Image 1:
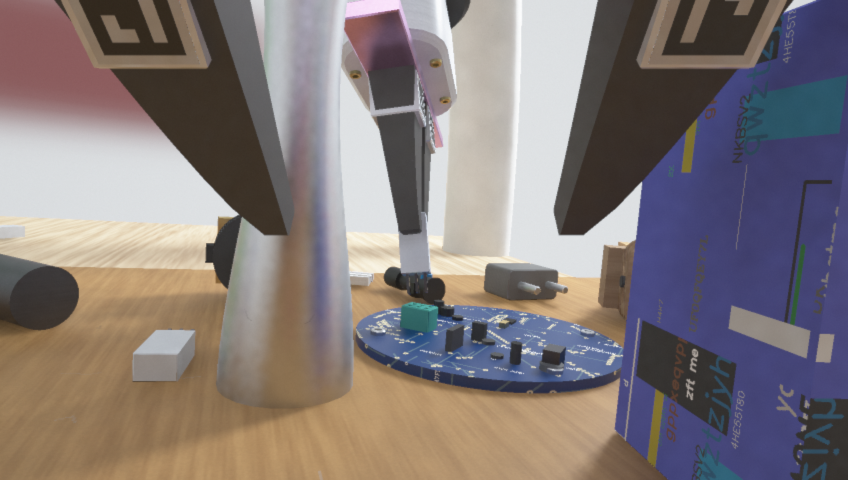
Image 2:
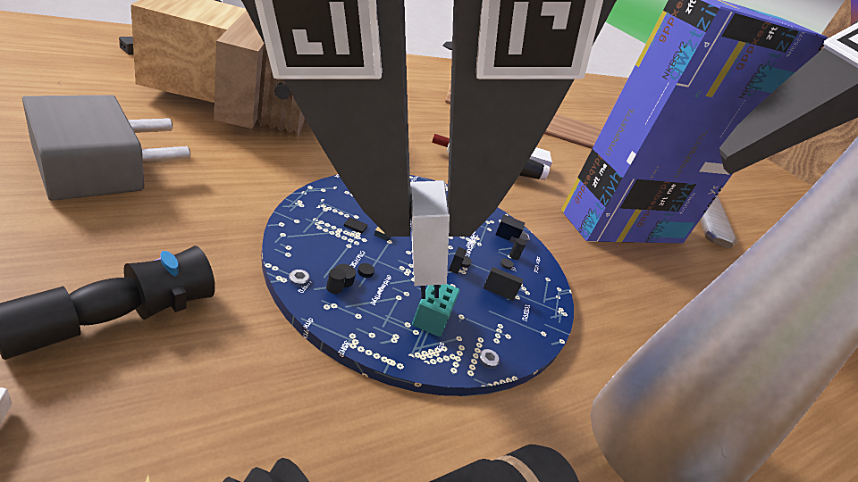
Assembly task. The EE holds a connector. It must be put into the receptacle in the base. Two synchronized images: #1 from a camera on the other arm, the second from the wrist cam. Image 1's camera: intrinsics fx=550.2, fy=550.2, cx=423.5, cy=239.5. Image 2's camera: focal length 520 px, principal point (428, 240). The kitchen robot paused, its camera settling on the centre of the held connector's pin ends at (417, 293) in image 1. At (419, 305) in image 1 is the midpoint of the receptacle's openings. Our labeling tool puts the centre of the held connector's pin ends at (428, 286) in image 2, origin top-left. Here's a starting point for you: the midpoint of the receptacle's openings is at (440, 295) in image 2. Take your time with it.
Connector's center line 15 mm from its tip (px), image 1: (415, 256)
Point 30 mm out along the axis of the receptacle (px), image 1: (425, 229)
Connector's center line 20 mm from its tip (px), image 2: (428, 234)
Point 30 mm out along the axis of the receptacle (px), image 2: (475, 206)
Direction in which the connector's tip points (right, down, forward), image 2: [0.00, 0.67, 0.74]
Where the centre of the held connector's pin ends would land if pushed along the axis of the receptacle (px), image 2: (424, 297)
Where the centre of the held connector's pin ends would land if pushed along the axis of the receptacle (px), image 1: (416, 303)
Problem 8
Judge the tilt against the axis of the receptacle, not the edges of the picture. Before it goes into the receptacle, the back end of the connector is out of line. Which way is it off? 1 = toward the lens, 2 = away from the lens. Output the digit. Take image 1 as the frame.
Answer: 2
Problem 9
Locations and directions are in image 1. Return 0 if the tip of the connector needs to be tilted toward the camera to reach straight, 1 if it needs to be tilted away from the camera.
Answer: 1
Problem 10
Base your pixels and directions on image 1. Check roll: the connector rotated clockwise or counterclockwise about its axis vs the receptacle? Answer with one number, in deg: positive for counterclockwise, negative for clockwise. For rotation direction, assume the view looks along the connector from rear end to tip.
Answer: 22.4
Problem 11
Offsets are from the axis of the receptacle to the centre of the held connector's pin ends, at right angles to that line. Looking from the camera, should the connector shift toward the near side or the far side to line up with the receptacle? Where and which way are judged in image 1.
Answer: Near side
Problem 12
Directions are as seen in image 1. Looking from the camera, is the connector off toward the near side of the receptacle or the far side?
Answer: Far side
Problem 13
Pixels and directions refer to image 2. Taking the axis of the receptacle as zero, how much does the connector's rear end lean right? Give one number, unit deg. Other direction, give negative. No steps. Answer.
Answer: -11.9
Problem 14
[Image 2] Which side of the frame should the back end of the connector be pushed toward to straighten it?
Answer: Right
